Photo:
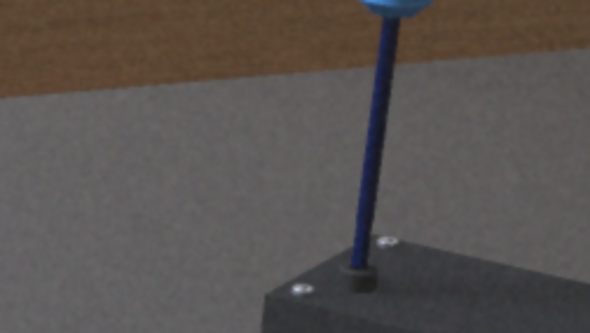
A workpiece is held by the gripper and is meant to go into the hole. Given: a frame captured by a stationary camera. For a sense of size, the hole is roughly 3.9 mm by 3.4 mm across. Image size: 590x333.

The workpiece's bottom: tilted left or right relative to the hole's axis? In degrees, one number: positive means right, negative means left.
0

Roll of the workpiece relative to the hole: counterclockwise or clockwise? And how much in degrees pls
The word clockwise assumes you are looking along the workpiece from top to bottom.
Unclear from this view: probably between 16 degrees clockwise and 45 degrees counterclockwise. A closer look or another angle would help.

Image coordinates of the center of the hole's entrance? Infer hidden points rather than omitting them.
[359, 267]

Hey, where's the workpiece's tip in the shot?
[358, 266]

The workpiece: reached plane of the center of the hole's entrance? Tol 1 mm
yes

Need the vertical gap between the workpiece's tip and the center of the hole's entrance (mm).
0.2 mm

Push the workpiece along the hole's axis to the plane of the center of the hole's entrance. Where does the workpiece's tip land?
[358, 267]

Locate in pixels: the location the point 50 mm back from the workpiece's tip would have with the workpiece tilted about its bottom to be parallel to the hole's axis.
[390, 23]
